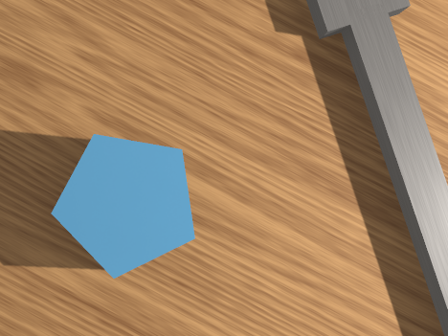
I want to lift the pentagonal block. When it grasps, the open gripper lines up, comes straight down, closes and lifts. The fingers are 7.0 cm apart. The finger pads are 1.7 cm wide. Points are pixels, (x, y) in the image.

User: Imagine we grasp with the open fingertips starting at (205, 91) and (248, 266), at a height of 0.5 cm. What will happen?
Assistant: The fingers miss it, and close on air.
